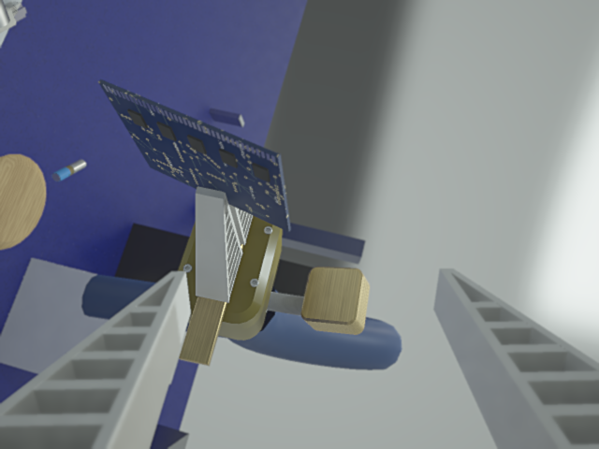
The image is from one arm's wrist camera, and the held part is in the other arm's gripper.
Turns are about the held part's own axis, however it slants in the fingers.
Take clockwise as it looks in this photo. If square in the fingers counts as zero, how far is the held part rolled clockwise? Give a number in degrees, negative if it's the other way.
16.3
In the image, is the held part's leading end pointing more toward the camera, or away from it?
toward
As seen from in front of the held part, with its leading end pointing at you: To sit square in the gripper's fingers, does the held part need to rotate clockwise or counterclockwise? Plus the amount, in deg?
16.3° counterclockwise
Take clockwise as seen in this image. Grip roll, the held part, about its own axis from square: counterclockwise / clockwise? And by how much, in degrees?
16.3° clockwise
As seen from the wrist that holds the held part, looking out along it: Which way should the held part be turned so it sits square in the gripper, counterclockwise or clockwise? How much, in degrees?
16.3° clockwise
